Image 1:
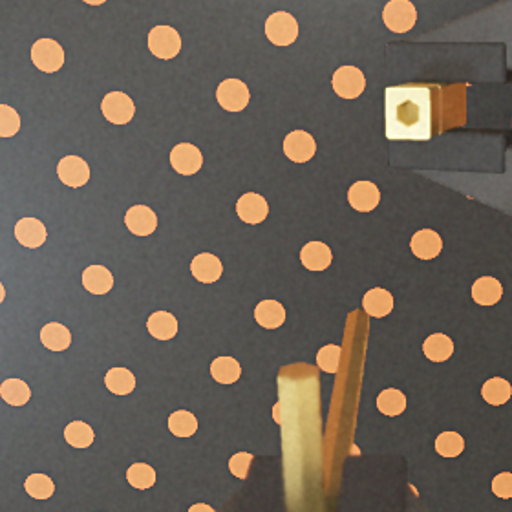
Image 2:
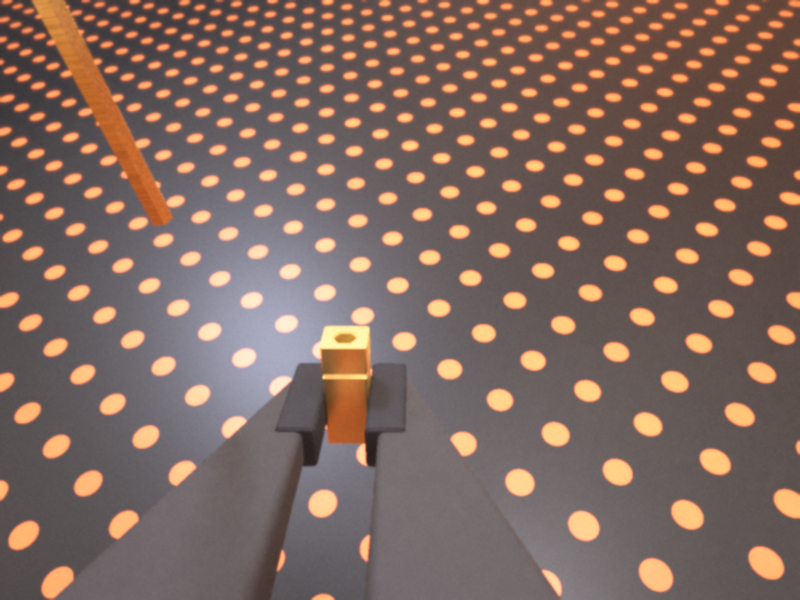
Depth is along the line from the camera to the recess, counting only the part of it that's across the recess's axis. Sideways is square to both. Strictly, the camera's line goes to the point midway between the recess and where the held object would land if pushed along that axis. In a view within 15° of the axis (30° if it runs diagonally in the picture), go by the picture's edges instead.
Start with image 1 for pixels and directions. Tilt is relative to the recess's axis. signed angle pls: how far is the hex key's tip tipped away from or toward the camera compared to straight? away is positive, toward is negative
+13°
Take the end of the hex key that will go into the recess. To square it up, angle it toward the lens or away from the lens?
Toward the lens
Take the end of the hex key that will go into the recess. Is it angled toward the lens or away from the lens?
Away from the lens
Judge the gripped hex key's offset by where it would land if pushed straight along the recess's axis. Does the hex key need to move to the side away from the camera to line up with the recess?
No
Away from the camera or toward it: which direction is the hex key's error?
Away from the camera.
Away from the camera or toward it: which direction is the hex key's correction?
Toward the camera.
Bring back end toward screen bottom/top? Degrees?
Toward screen top, 14°
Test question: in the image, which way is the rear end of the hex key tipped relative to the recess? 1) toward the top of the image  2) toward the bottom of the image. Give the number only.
2
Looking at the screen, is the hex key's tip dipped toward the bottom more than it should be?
No
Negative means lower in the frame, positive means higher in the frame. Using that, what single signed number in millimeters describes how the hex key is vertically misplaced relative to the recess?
-27 mm
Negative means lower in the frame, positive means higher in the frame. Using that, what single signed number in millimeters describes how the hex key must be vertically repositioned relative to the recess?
+27 mm
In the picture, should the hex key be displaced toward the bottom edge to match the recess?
No
